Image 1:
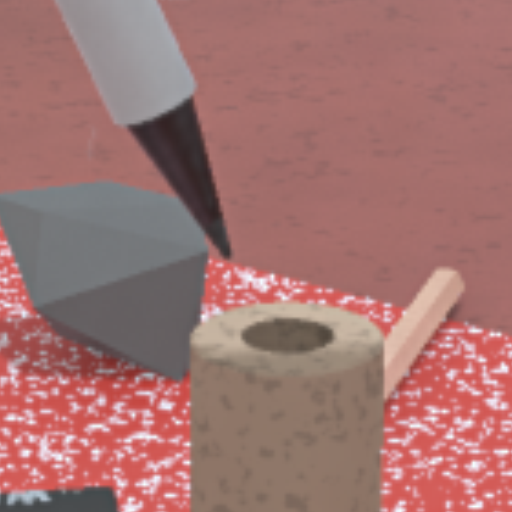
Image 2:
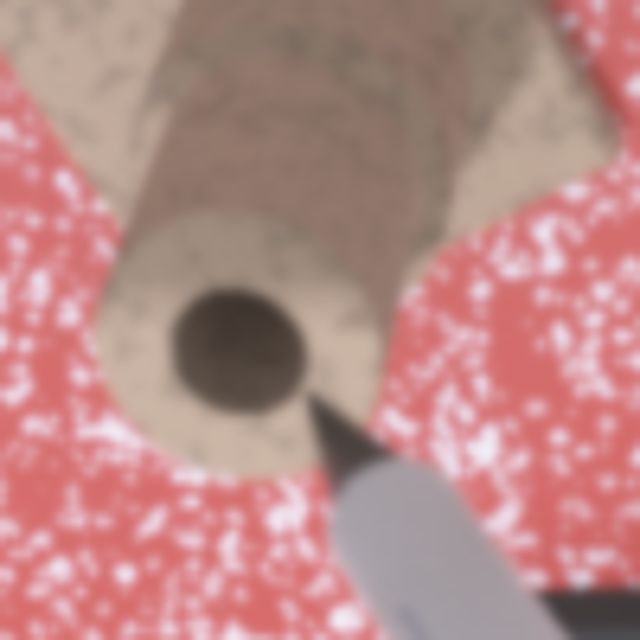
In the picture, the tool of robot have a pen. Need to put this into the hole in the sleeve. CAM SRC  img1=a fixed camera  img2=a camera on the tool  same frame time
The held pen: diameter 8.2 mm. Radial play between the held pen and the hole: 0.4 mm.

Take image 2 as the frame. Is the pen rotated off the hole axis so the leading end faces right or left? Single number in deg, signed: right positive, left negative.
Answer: -23

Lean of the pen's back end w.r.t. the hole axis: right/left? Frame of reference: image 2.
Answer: Right
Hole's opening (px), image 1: x=287, y=335
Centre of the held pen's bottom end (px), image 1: x=228, y=257
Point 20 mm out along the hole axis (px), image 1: x=288, y=132
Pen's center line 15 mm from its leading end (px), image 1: x=161, y=116
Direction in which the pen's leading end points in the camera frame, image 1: [0.38, 0.86, 0.33]
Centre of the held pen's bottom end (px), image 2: x=310, y=397
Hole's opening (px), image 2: x=239, y=353
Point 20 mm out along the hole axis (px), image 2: x=192, y=509
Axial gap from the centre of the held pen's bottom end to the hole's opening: 9 mm
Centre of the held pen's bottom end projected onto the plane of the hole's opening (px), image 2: x=327, y=333
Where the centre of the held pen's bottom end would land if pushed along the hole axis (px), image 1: x=228, y=343

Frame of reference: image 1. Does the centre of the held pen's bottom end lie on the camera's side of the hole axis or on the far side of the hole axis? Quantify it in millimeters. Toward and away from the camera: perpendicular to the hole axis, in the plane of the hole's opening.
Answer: 2 mm to the camera's side

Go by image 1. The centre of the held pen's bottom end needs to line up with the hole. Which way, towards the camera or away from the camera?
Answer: Away

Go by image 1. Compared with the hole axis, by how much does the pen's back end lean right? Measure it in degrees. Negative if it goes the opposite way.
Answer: -24
